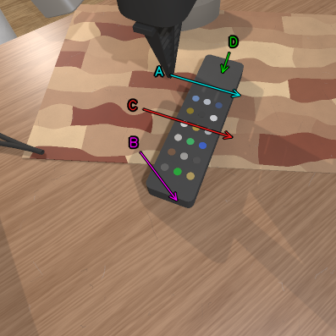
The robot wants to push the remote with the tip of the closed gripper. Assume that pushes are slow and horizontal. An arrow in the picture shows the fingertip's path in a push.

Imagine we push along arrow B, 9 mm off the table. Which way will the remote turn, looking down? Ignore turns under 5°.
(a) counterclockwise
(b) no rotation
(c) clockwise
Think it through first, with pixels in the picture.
The push goes from [140, 152] to [176, 200].
In the picture, it goes mostly down.
The center of mass is at [200, 122].
The push's line passes left of the center of mass.
Pushing down, left of the center of mass, turns it counterclockwise.
Answer: a
